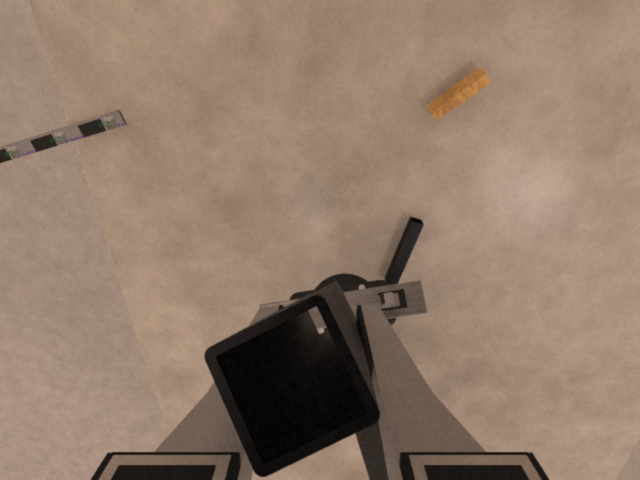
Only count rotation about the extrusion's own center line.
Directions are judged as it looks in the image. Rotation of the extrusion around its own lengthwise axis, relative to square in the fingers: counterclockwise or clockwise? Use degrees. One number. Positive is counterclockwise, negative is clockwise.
+26.2

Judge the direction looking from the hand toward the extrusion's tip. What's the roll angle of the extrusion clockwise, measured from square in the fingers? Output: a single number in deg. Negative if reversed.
-26.2

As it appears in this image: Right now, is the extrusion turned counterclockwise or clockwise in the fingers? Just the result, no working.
Counterclockwise
